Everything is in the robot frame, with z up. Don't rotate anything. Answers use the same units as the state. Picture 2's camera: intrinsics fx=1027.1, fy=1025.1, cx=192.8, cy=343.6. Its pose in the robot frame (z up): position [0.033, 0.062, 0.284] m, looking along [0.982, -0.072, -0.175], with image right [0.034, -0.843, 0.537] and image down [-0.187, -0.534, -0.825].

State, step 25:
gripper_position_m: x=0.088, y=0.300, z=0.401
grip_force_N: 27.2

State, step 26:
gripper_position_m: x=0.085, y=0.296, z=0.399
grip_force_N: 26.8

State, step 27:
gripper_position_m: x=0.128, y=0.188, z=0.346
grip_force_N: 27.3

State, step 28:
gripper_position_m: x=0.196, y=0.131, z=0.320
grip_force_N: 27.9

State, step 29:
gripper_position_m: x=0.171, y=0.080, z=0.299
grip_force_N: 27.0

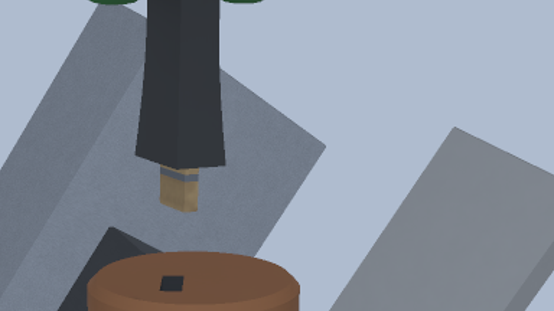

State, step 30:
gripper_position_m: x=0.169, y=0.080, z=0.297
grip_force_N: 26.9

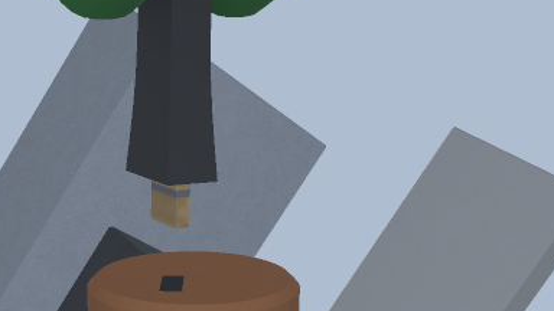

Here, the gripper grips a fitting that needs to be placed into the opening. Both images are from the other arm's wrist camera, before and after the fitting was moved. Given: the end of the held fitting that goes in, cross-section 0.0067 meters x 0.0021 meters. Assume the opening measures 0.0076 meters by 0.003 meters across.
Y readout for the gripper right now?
0.080
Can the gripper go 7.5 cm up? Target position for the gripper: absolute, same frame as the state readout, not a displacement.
x=0.169, y=0.080, z=0.372
